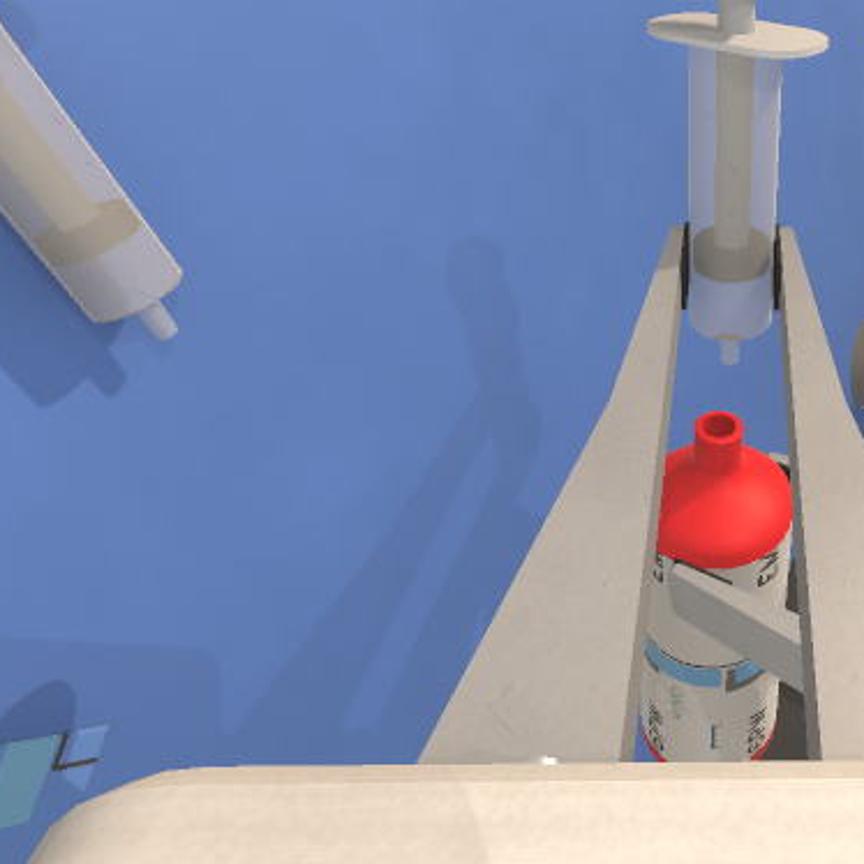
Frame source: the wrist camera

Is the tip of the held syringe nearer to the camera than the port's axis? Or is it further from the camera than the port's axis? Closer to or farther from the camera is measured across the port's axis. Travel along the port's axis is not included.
further
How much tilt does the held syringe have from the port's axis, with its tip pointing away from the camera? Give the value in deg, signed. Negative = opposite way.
0
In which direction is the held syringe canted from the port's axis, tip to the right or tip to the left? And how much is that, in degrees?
1 deg right
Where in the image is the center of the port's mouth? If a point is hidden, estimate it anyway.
(718, 425)
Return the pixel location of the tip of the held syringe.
(729, 360)
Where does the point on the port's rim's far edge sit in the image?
(719, 414)
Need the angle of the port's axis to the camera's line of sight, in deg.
50
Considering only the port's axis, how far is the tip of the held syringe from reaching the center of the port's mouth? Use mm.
13.2 mm
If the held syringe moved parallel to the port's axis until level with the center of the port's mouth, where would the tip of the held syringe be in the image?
(727, 403)
